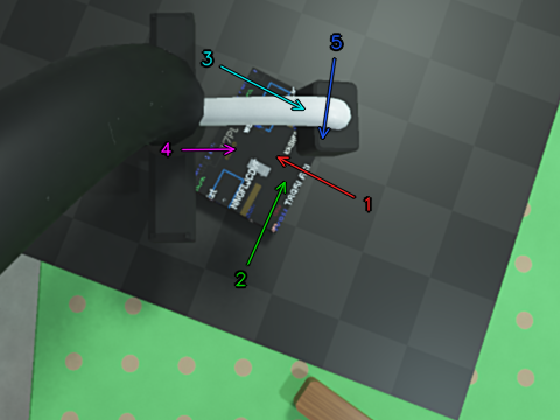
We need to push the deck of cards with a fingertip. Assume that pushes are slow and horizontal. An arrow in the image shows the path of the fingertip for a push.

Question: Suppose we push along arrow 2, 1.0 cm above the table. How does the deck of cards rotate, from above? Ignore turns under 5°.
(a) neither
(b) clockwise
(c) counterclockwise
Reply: c
